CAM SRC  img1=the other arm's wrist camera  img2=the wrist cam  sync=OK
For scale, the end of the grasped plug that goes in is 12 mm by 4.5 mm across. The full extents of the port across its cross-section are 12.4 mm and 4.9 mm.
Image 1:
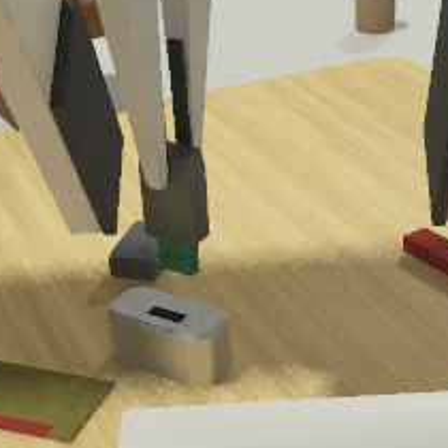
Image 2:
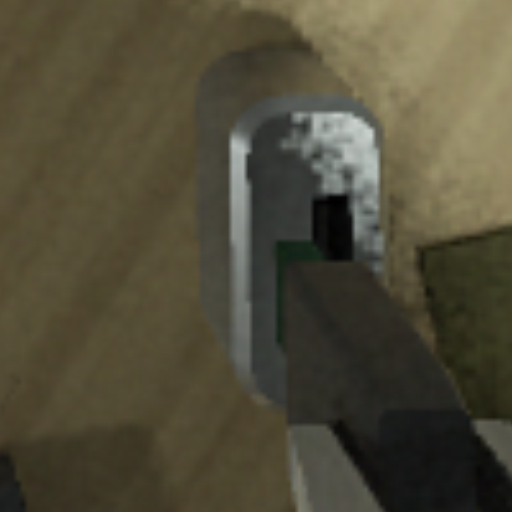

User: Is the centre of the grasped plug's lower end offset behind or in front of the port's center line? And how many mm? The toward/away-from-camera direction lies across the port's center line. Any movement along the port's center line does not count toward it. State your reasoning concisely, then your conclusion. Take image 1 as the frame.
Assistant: Image 1: tip at (179, 269), port at (166, 314)
Image 2: tip at (294, 292), port at (332, 246)
Let g be the gap along the axis, d the offset away from image 1's camera, and s the offset to the right in image 1
s ≈ 5.4 mm
In image 1 it looks 13.4 mm out along the axis: 0.84 g + 0.54 d - 0.01 s = 13.4
In image 2 it looks -6.7 mm across the axis (right is positive): -1.0 d - 0.05 s = -6.7
Solving: g = 11.9 mm, d = 6.4 mm
=> Behind, 6.4 mm
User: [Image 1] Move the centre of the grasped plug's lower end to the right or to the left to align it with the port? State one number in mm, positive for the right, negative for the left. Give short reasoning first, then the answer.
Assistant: Tip at (179, 269), port at (166, 314)
Gap along the axis ≈ 11.9 mm
Pushed straight in, it lands at (182, 301)
Its miss has a component of 17.3 px to the right
Scale that way ≈ 3.23 px/mm
Offset = 17.3 / 3.23 = 5.4 mm
=> -5.4
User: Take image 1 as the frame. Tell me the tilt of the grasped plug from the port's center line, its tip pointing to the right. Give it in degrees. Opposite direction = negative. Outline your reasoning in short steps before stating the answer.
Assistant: Tip at (179, 269)
30 mm back along its center line: (173, 181)
If it were straight, that would be at (171, 181)
The difference has a component of 1.5 px to the right
At about 3.43 px/mm, that's 1.5 / 3.43 = 0.4 mm
Its back end leans asin(0.4 / 30) = 1° that way, so its tip points to the left
=> -1
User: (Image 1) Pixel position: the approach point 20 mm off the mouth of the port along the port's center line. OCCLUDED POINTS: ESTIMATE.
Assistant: (160, 258)
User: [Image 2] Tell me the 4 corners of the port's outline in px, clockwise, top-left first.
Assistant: (311, 196), (351, 195), (353, 296), (313, 297)
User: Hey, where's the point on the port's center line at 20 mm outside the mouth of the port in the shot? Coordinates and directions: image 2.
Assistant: (393, 328)
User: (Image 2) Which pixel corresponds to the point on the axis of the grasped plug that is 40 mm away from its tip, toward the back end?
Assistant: (426, 499)
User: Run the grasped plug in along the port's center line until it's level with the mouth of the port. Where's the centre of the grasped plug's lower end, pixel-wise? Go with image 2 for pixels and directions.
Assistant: (264, 245)
